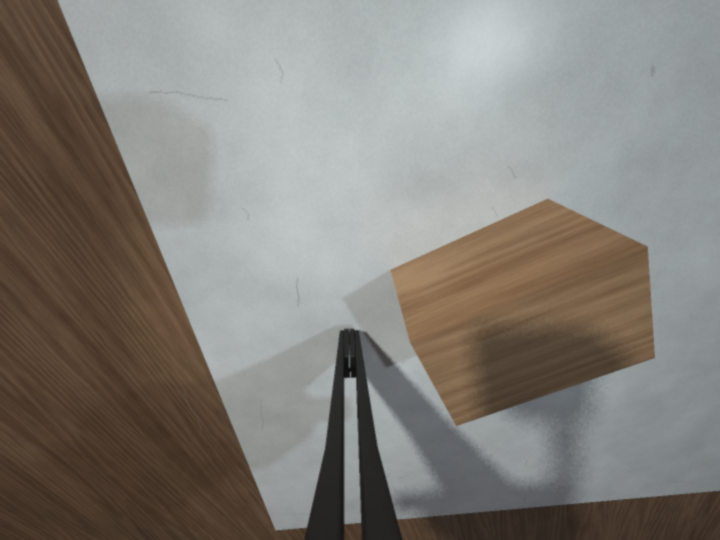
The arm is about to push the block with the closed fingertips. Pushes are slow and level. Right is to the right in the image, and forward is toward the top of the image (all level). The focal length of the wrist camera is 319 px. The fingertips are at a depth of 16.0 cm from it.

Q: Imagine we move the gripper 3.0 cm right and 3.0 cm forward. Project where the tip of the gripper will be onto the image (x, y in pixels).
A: (412, 286)

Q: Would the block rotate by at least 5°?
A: Yes

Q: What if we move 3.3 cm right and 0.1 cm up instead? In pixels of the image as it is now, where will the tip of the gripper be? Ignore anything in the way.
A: (414, 339)

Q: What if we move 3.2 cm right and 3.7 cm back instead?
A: (407, 389)

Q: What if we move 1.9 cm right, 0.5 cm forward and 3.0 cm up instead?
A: (394, 375)

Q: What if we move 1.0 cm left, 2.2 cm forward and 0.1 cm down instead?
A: (328, 300)
